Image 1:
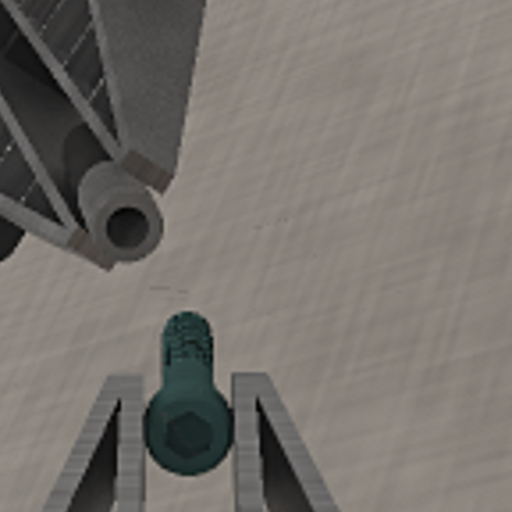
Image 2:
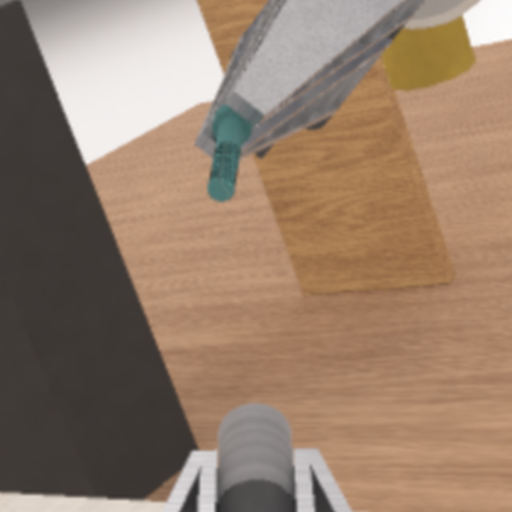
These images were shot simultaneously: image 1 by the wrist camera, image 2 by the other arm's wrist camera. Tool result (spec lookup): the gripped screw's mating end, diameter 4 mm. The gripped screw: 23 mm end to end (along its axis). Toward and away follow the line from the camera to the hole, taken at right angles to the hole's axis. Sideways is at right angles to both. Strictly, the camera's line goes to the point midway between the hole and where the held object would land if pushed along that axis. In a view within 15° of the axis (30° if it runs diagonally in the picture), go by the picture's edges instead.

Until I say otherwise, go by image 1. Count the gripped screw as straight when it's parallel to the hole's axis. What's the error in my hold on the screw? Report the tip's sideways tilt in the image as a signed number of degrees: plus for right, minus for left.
7°

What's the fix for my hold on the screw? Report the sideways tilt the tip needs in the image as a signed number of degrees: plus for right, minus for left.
-7°

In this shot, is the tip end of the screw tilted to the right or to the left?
It's tilted to the right.

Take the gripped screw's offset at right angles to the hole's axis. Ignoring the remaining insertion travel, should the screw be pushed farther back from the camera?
Yes.

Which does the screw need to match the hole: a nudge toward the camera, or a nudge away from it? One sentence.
It needs a nudge away from the camera.
